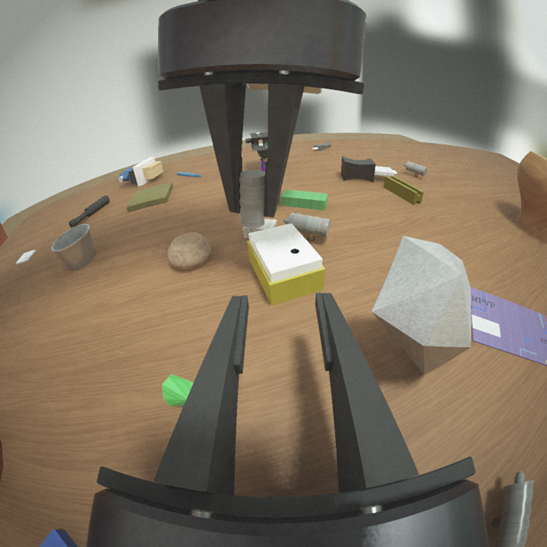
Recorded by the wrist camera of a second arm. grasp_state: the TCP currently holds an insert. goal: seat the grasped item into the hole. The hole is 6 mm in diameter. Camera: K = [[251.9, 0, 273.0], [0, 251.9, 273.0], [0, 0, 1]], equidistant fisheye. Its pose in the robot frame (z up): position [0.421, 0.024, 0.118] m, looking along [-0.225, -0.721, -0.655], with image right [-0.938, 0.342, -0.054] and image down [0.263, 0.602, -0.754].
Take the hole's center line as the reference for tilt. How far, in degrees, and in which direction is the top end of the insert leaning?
6° to the right
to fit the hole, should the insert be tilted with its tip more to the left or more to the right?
right
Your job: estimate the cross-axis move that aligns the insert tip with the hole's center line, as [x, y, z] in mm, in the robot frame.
[-20.8, 19.8, 0.0]
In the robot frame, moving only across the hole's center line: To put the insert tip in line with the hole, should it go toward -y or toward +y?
+y
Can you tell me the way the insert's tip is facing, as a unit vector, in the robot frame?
[0.09, -0.06, -0.99]
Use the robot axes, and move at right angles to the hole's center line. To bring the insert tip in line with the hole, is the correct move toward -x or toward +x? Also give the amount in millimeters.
21 mm -x
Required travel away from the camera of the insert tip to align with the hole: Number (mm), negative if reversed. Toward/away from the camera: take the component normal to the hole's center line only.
-12
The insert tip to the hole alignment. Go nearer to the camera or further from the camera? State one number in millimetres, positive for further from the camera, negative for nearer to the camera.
-12
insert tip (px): (252, 230)
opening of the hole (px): (294, 251)
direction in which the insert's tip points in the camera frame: [-0.05, 0.74, 0.67]
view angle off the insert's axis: 57°
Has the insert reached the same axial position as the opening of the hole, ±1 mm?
no
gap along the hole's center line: 10 mm
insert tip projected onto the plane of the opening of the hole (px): (253, 242)
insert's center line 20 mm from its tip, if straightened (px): (249, 202)
